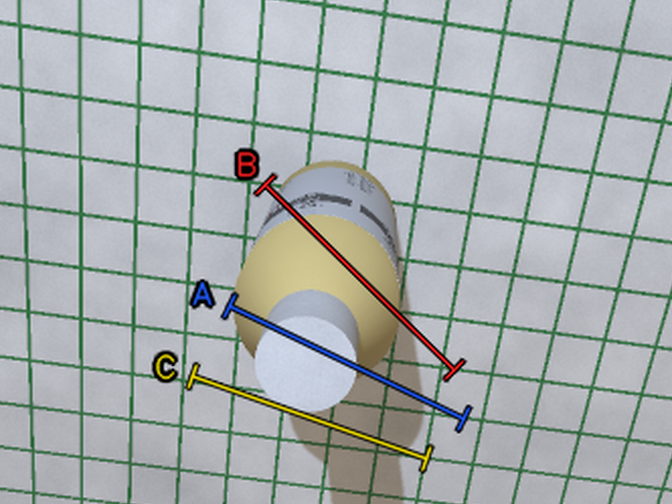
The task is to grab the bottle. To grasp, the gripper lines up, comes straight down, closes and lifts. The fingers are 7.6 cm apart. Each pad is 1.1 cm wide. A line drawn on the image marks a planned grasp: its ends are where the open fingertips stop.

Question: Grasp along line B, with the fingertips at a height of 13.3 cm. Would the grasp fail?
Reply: Yes.
